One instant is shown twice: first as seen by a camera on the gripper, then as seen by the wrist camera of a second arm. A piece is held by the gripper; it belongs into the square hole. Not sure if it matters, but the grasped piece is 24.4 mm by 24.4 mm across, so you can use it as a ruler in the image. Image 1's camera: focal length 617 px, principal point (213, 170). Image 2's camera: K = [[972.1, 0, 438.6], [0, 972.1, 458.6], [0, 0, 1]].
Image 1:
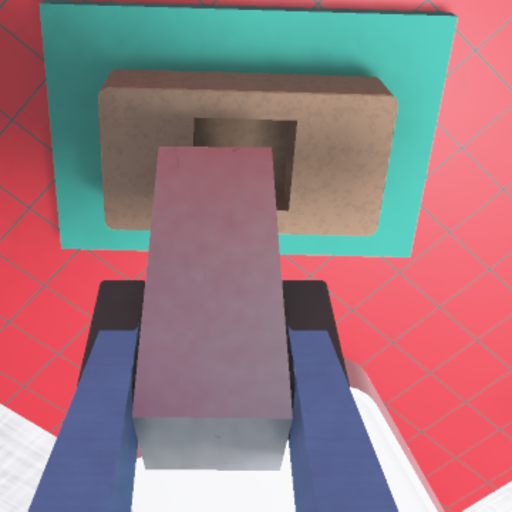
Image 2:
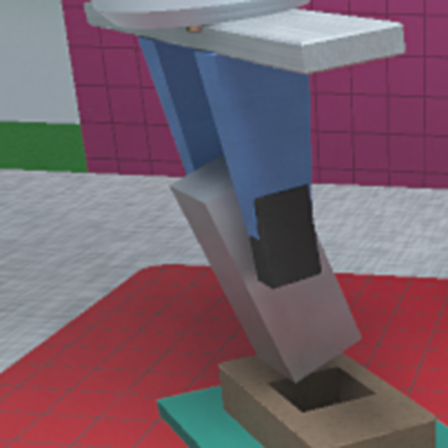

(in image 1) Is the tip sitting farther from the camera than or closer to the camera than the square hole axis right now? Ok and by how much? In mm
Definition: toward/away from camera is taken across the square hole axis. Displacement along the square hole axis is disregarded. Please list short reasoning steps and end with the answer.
Image 1: tip at (215, 184), square hole at (243, 165)
Image 2: tip at (309, 347), square hole at (321, 388)
Let g be the gap along the axis, d the offset away from image 1's camera, and s the offset to the right in image 1
s ≈ -6.9 mm
In image 1 it looks 3.6 mm out along the axis: 0.42 g + 0.9 d + 0.05 s = 3.6
In image 2 it looks 12.3 mm out along the axis: 0.91 g - 0.21 d - 0.35 s = 12.3
Solving: g = 10.7 mm, d = -0.6 mm
Final answer: 0.6 mm closer

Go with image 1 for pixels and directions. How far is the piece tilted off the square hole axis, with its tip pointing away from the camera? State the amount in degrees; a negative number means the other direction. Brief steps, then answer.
If it were straight, the piece would be seen about 27° from end-on
It's seen about 48° from end-on
Its rear end leans 48 - 27 = 21° farther from the camera, so its tip points closer to the camera
Final answer: -21

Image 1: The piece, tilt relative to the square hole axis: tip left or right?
right

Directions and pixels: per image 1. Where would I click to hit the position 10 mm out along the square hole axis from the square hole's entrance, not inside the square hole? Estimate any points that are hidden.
(245, 184)

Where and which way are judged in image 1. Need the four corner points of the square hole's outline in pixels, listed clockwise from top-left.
(194, 117), (297, 120), (288, 210), (192, 208)

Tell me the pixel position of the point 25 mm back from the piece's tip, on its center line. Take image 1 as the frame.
(214, 276)

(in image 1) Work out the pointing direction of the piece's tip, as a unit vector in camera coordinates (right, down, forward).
[0.01, -0.73, 0.68]

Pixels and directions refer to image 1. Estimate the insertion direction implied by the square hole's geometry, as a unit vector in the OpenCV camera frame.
[0.00, -0.43, 0.90]

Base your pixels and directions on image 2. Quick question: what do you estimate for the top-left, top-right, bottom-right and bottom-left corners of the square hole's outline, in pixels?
(266, 383), (338, 366), (377, 394), (302, 412)

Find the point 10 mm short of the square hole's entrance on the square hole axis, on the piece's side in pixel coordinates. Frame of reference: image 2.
(319, 357)

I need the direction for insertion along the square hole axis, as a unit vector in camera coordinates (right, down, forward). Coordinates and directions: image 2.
[-0.01, 0.88, 0.47]

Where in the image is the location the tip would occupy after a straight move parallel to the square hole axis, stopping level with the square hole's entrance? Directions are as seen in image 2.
(311, 380)

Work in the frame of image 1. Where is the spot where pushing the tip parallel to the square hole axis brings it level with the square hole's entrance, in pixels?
(214, 164)
